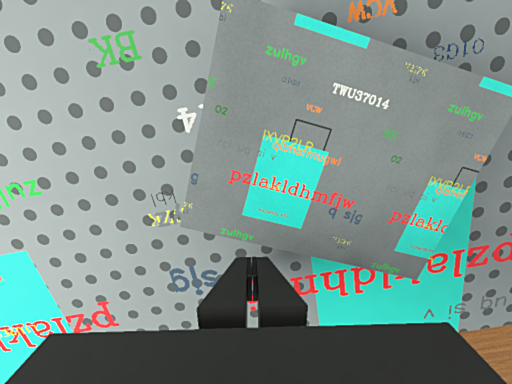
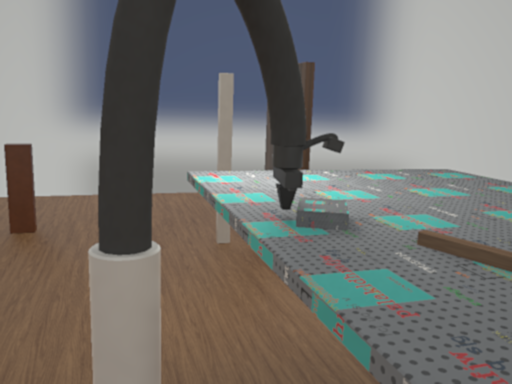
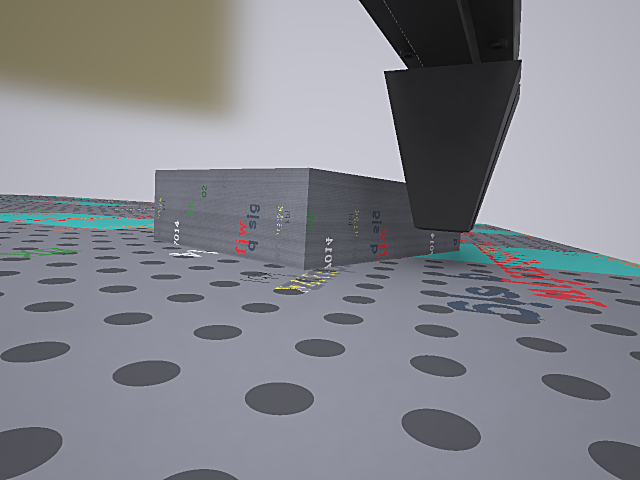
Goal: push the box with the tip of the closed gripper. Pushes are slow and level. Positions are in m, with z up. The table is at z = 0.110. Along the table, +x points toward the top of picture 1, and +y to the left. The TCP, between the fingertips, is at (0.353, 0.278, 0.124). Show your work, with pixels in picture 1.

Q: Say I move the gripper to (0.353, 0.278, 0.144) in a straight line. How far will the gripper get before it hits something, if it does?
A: Path of the gripper's tip: (251, 268) to (252, 295)
Height above the table: 0.014 m to 0.034 m
Nothing is in the way.
Answer: All the way
